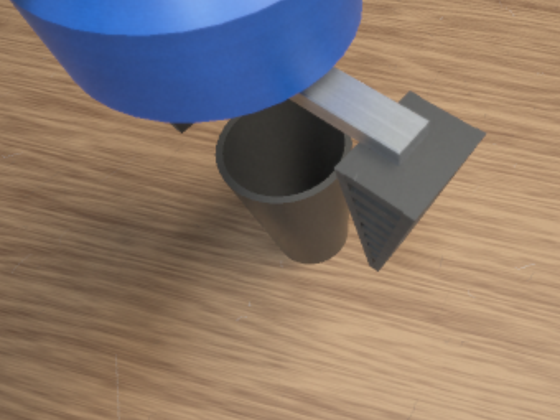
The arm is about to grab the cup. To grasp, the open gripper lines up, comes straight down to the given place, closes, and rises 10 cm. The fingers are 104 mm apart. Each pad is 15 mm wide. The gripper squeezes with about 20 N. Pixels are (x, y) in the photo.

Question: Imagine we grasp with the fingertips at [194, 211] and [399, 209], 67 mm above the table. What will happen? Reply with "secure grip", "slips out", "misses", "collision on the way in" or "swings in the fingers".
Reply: secure grip
